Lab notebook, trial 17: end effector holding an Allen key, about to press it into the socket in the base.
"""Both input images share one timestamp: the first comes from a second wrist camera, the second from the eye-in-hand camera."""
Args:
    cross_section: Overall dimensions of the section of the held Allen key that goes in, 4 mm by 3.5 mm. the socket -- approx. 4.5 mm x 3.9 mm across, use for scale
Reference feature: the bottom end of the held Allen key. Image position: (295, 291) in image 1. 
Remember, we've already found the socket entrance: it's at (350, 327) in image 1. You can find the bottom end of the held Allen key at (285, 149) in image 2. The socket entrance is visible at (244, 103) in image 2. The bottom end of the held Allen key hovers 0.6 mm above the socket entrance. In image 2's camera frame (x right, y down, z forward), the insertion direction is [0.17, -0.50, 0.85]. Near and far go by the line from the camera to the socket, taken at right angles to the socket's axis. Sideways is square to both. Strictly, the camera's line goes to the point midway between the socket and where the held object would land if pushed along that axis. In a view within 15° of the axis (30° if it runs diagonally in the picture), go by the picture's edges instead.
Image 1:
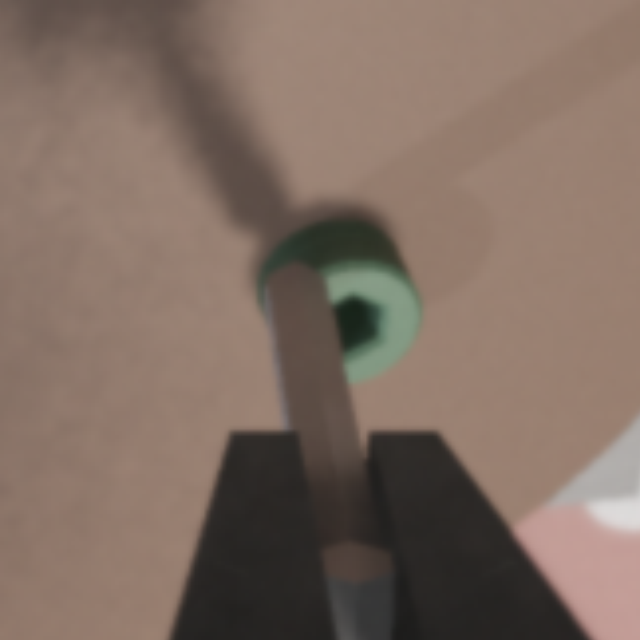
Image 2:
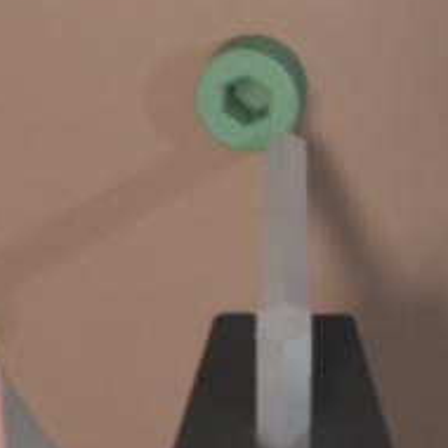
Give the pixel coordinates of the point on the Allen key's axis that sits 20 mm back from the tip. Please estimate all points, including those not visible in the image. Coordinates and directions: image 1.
(321, 434)

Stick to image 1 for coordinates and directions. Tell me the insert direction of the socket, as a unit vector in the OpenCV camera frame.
[-0.18, -0.54, 0.82]

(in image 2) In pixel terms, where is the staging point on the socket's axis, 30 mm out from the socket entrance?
(157, 245)

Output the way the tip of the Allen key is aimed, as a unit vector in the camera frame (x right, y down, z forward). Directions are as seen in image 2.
[0.00, -0.70, 0.71]

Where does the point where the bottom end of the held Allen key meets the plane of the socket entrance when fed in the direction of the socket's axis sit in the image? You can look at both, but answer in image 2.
(286, 146)

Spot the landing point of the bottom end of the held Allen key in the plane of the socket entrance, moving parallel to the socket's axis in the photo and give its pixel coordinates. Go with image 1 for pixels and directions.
(292, 285)

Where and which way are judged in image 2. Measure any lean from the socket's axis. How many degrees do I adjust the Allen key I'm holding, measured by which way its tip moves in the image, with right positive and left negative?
15°

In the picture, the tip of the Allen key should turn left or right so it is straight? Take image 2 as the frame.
right

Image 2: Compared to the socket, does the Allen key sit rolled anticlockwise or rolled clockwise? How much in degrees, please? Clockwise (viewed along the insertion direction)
anticlockwise, 1°

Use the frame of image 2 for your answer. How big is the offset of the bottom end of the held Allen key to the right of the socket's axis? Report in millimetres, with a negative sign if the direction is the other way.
4.9

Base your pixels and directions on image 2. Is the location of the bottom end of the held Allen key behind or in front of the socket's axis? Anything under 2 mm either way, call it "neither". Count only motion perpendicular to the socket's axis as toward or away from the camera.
neither

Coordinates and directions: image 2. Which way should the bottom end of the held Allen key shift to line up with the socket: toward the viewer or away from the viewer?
toward

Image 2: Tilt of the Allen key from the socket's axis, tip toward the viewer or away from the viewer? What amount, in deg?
toward, 8°

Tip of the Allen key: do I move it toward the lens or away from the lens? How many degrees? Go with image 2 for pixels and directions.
Away from the lens, 8°

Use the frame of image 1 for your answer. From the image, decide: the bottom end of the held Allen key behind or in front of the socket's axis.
in front

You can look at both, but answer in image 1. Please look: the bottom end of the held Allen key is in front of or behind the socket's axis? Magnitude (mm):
in front, 4.7 mm
